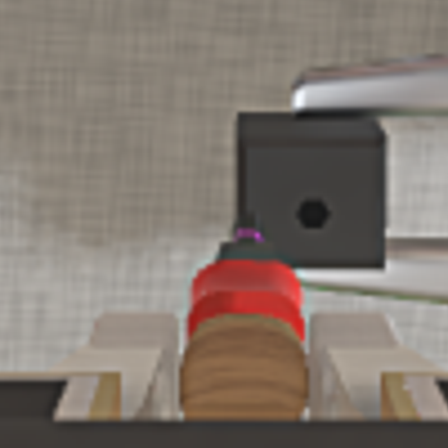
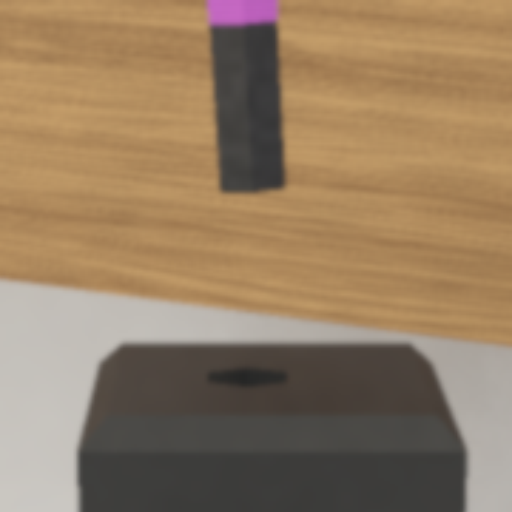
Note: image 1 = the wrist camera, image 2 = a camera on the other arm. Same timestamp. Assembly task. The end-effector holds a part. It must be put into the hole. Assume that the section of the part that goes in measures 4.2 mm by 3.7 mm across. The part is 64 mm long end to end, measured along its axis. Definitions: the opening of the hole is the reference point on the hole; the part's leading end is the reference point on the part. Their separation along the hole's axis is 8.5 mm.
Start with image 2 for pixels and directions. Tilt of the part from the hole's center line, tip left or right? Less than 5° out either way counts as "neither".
neither

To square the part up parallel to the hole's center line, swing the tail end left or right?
Right

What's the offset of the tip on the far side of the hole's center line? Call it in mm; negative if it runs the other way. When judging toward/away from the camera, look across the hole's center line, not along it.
+9

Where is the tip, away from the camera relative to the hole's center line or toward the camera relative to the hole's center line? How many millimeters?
9 mm away

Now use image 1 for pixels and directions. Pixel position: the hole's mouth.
(313,214)

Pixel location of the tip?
(247,225)

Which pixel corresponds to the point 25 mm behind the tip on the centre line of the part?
(246,284)

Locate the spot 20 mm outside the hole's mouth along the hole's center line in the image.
(320,247)

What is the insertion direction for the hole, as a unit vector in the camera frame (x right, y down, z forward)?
[0.01, -0.19, 0.98]

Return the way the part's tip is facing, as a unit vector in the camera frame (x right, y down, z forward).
[0.02, -0.25, 0.97]

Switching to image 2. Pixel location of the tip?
(253,188)

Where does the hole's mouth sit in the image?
(247,377)

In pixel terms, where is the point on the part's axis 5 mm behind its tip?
(247,94)

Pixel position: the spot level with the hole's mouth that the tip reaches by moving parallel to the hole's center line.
(252,343)

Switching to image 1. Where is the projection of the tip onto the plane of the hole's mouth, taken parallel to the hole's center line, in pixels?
(247,211)
